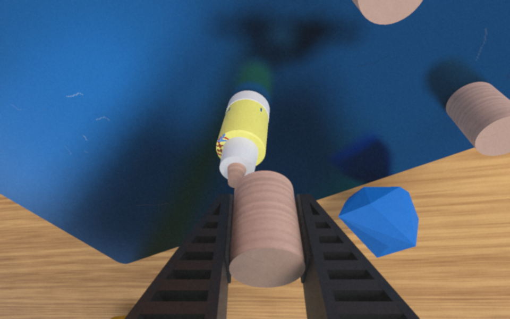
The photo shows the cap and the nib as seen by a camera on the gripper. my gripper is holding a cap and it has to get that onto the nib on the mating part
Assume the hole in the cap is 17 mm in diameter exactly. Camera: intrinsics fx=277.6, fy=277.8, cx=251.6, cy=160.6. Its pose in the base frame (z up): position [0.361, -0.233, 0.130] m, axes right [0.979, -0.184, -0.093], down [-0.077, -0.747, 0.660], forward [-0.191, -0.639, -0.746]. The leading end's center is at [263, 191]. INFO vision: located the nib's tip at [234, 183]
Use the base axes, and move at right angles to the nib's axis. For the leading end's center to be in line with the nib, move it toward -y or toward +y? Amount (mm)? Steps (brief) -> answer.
Move to the right ≈ -11.2 mm, along [0.96, -0.29, 0.00]
Move away from the viewer ≈ 7.0 mm, along [-0.29, -0.96, 0.00]
y: -11.2 × -0.29 + 7.0 × -0.96 = -3.5 mm
So: 3.5 mm -y
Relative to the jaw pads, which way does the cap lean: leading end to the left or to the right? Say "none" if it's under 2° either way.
none
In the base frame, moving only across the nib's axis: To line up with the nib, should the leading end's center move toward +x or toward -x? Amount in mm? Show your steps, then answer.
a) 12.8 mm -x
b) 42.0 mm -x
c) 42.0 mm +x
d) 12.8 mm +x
Move to the right ≈ -11.2 mm, along [0.96, -0.29, 0.00]
Move away from the viewer ≈ 7.0 mm, along [-0.29, -0.96, 0.00]
x: -11.2 × 0.96 + 7.0 × -0.29 = -12.8 mm
So: a
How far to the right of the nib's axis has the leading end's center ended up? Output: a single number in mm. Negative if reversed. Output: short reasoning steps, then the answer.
Leading end at [263, 191], nib at [234, 183]
Gap along the axis ≈ 8.5 mm
Pushed straight on, it lands at [265, 174]
Its miss has a component of 29.4 px to the right
Scale that way ≈ 2.63 px/mm
Offset = 29.4 / 2.63 = 11.2 mm
So: 11.2
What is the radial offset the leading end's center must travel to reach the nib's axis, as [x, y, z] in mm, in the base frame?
[-12.7, -3.5, 0.0]
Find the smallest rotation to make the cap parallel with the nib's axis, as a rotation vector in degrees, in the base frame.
[1, -6, 0]
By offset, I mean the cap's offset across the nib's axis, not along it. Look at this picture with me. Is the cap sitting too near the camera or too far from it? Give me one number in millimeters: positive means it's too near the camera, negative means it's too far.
+7.0 mm
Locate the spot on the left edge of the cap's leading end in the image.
[234, 189]
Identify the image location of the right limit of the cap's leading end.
[292, 194]
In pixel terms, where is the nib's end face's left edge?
[228, 182]
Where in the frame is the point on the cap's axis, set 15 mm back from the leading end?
[265, 227]
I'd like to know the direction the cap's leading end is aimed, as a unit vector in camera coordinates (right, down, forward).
[0.00, -0.64, 0.77]
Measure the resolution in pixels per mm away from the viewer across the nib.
1.8
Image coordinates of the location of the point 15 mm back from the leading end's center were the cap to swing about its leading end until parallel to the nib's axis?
[260, 227]
